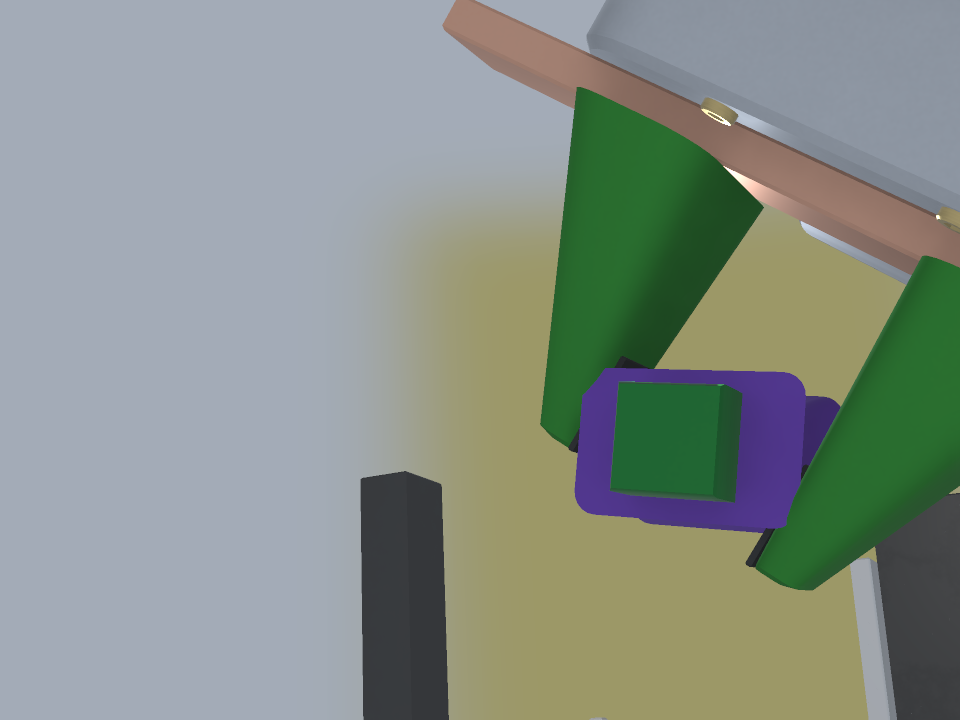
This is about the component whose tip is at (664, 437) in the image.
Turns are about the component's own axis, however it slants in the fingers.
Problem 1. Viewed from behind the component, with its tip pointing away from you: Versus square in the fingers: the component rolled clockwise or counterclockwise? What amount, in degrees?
27° clockwise
